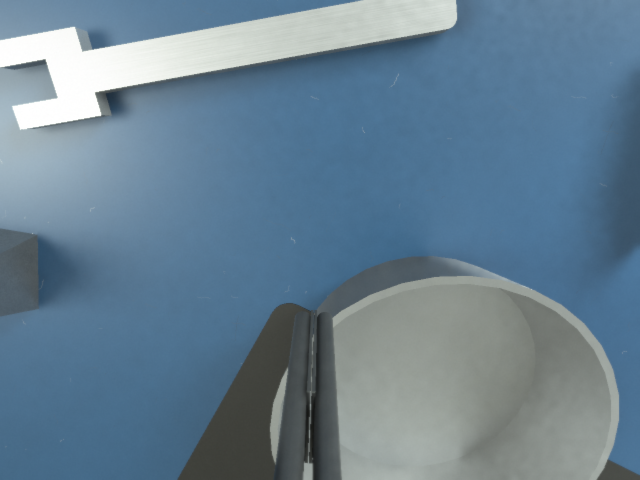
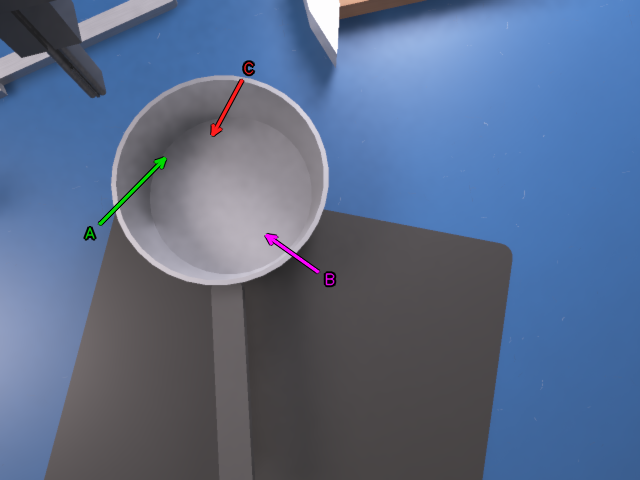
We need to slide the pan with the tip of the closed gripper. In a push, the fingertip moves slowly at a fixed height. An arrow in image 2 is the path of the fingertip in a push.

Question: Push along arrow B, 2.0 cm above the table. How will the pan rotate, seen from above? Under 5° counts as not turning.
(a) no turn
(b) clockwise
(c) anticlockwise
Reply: a
